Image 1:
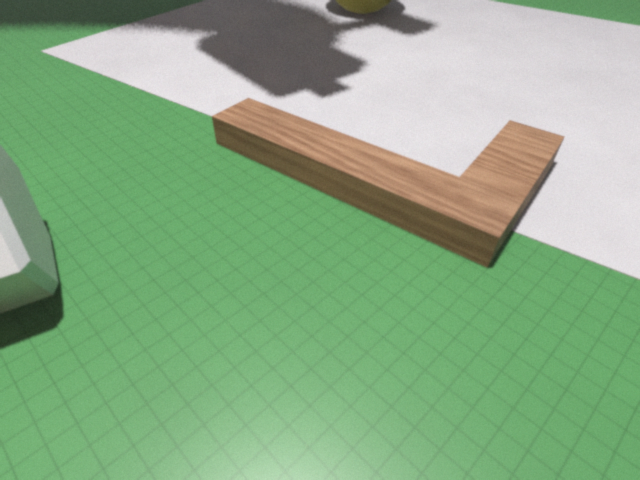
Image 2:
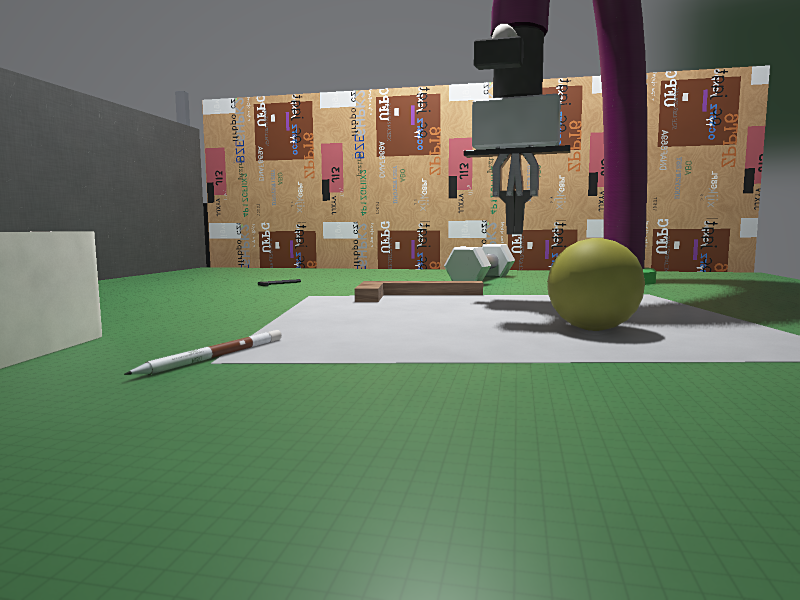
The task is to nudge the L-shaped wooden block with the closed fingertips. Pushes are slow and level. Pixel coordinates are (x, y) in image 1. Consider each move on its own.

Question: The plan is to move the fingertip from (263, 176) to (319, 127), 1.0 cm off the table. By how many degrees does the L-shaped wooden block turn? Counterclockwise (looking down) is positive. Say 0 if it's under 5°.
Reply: -25

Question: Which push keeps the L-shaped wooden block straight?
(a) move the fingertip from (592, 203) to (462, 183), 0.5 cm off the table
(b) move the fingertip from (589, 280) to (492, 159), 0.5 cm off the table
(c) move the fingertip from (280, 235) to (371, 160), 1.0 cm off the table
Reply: (a)

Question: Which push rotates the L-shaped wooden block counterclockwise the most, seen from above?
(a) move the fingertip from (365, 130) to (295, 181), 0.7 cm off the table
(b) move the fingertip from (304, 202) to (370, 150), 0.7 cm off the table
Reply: (a)

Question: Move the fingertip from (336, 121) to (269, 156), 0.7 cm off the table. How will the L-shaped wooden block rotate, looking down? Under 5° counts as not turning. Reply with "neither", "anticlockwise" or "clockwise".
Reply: anticlockwise

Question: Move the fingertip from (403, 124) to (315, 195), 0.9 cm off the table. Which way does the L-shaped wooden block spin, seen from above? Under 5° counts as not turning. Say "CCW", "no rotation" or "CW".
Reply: CCW

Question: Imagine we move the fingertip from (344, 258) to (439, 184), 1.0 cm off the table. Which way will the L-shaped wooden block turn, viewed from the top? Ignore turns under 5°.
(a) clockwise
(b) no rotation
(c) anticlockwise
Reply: c

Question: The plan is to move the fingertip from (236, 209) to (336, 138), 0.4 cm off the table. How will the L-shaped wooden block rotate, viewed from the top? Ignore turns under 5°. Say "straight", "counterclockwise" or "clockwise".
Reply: clockwise

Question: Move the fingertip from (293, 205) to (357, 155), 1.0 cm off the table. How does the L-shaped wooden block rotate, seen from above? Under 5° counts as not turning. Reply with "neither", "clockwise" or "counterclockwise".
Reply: clockwise

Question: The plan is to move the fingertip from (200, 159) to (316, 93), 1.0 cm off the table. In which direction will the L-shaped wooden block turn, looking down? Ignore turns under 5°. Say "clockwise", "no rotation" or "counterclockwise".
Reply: clockwise
